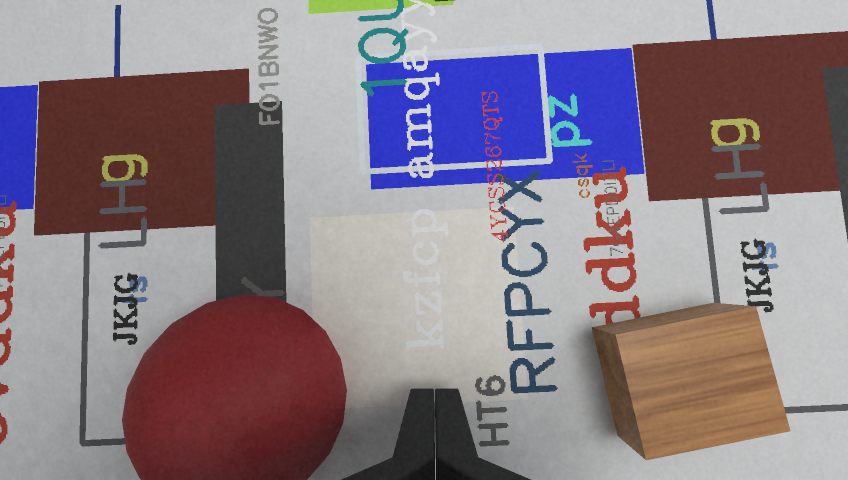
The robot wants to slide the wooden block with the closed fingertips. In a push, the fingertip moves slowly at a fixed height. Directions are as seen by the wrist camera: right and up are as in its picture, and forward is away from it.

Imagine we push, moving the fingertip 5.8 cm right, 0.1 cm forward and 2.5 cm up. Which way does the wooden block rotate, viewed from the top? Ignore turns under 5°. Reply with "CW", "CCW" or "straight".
CW
